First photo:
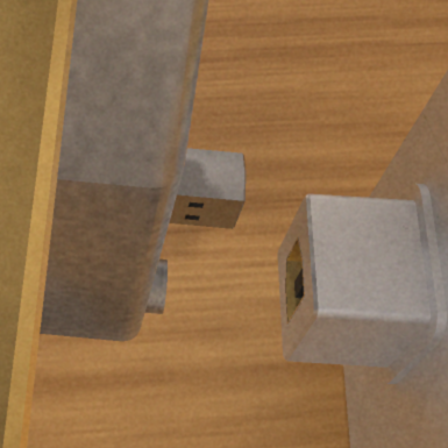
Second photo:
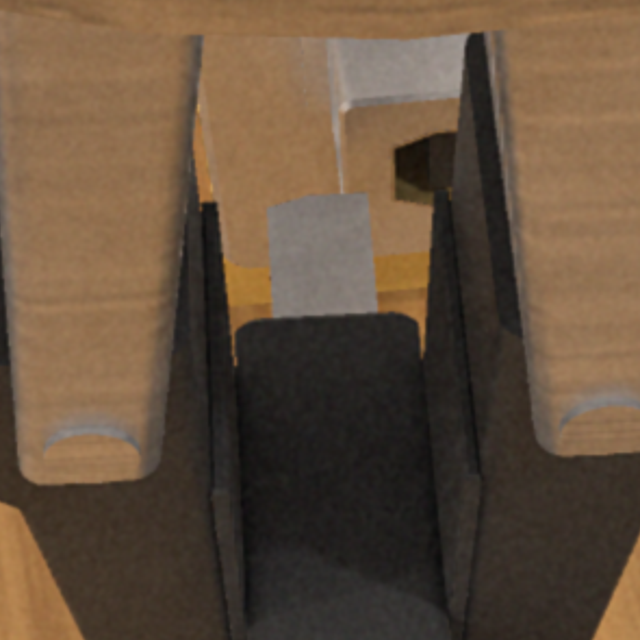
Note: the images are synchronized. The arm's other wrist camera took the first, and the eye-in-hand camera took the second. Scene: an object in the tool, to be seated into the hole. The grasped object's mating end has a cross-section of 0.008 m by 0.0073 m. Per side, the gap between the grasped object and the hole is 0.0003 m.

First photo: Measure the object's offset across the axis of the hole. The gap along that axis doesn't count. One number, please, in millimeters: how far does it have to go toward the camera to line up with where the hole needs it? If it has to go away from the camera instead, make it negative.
+1.9 mm
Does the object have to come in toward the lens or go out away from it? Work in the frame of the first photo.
in
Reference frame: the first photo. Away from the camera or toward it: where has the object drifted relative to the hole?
Away from it
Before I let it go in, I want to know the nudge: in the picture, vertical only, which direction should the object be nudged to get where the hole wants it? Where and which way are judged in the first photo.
Down
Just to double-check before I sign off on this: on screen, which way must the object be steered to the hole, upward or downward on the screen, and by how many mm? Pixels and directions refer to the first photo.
Downward, 10.7 mm
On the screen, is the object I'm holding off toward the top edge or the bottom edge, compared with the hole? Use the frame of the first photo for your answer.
top
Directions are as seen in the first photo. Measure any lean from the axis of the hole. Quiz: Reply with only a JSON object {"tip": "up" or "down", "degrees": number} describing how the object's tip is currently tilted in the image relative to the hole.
{"tip": "down", "degrees": 2}
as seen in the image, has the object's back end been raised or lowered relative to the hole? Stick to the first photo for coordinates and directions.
it's been raised.
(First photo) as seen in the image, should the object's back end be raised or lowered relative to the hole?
it should be lowered.
